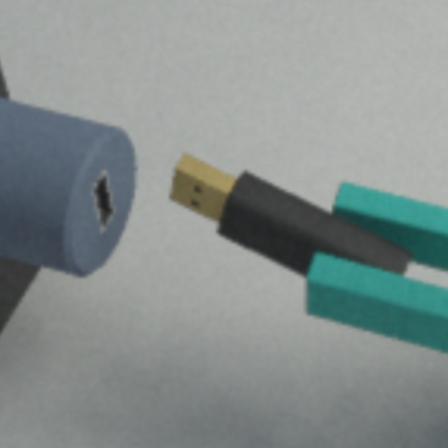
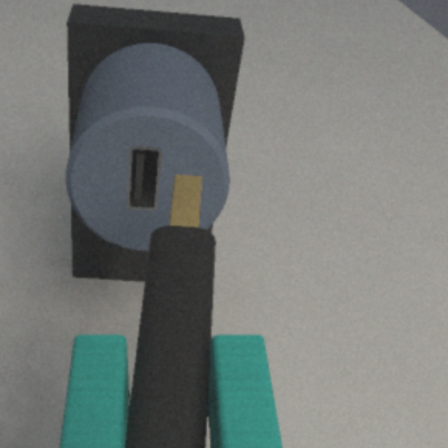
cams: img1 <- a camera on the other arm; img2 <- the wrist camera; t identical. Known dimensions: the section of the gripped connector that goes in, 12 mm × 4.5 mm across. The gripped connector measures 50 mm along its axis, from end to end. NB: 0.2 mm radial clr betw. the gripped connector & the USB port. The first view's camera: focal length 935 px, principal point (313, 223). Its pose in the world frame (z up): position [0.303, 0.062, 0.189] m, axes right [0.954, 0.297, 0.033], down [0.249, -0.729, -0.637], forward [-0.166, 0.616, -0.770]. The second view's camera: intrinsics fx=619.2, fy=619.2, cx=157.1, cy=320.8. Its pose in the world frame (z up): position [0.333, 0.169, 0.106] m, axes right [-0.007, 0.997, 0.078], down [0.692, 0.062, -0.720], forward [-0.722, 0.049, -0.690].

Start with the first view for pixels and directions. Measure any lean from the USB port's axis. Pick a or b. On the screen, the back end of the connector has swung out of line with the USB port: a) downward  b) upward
a
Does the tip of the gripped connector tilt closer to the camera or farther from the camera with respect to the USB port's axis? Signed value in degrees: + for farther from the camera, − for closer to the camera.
-8
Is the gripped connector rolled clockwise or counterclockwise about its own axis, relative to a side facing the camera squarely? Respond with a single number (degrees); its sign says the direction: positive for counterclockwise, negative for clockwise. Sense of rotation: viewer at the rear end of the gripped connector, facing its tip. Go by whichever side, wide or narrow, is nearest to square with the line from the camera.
-32
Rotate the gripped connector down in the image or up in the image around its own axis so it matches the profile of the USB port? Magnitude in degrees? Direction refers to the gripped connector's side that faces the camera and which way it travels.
4° up
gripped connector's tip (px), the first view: (176, 176)
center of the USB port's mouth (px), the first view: (103, 201)
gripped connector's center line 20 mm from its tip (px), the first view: (264, 219)
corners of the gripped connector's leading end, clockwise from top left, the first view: (184, 151), (178, 184), (168, 200), (174, 167)
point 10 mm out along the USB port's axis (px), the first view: (148, 213)
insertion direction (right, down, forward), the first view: [-0.95, -0.25, 0.17]
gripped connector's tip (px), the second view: (187, 200)
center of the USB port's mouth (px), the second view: (143, 179)
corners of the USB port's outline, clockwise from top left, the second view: (132, 148), (159, 150), (154, 208), (129, 206)
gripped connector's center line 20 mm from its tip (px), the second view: (179, 296)
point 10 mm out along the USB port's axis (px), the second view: (142, 209)
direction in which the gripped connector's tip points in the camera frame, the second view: [0.09, -0.83, 0.54]
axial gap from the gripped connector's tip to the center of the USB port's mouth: 13.3 mm
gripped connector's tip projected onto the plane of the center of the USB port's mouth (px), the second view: (185, 161)
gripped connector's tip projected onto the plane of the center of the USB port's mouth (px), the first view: (116, 160)
